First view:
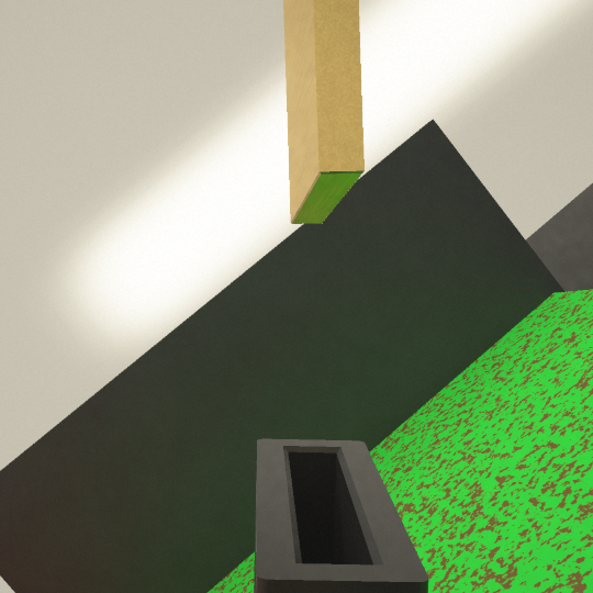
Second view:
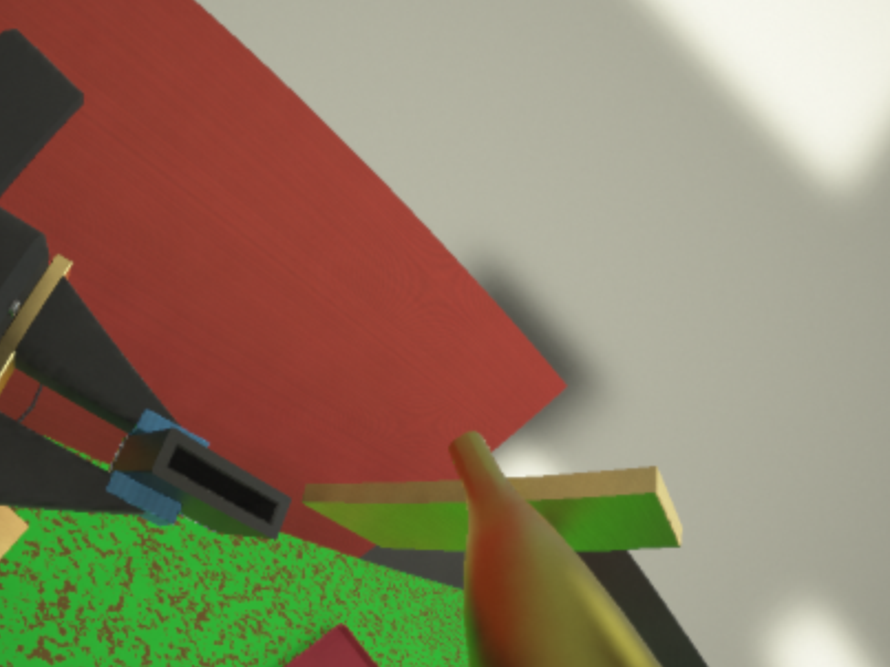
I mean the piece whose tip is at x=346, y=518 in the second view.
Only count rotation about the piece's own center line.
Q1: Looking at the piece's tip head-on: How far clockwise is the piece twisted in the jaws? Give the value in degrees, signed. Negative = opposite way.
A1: 27
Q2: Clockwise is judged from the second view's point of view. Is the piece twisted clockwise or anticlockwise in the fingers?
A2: Anticlockwise
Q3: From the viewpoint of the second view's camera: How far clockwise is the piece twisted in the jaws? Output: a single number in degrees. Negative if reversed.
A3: -27
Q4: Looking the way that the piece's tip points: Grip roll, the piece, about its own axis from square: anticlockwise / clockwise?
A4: Anticlockwise
